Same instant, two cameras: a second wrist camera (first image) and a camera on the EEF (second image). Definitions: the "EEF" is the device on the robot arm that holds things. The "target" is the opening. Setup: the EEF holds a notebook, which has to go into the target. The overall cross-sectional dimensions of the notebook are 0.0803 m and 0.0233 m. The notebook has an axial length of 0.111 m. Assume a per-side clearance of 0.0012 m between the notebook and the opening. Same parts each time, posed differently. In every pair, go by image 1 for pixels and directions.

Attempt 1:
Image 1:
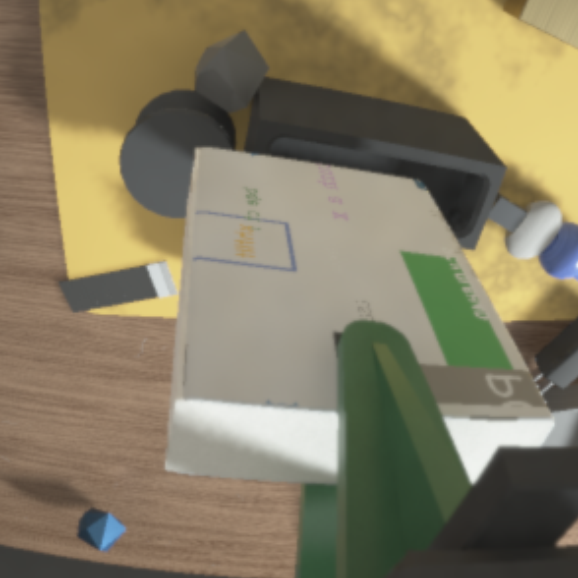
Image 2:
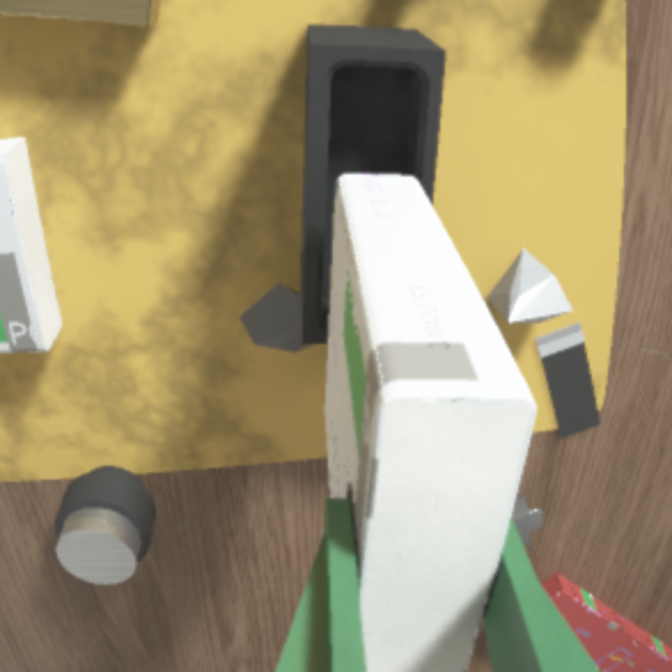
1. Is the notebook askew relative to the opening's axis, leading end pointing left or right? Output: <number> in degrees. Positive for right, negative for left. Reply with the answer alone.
-2
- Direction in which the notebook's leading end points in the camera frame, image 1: [-0.03, -0.50, 0.87]

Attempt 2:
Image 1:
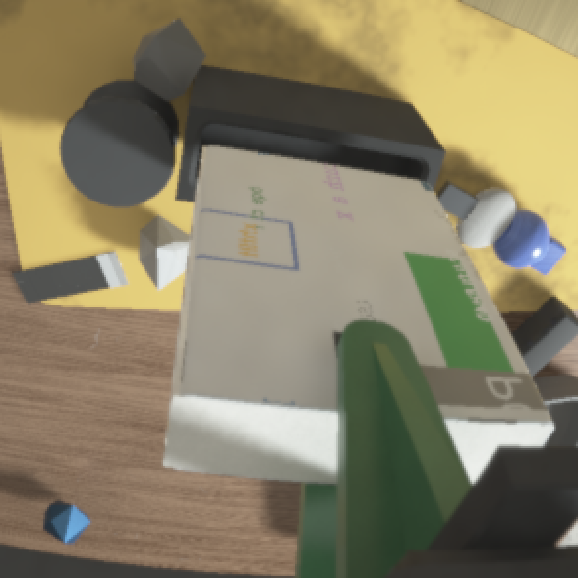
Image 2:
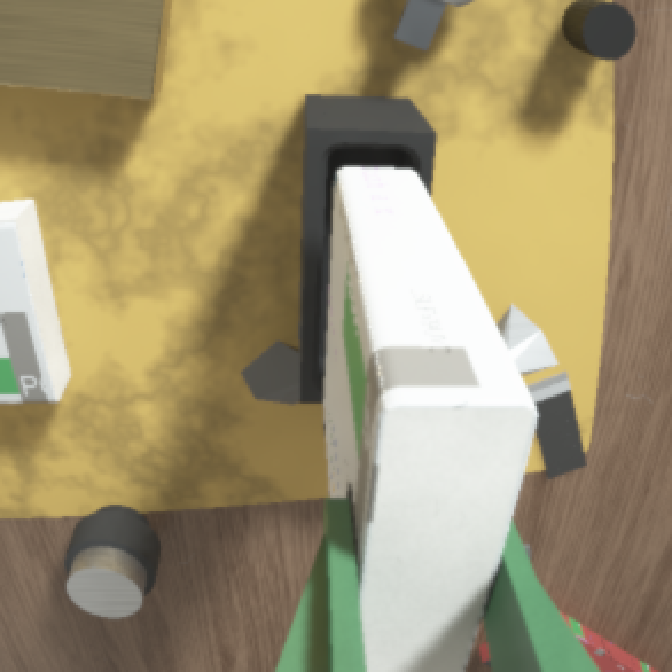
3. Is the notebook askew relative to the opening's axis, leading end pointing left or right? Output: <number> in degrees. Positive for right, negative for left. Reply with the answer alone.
0
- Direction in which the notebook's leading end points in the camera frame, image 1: [-0.01, -0.50, 0.87]
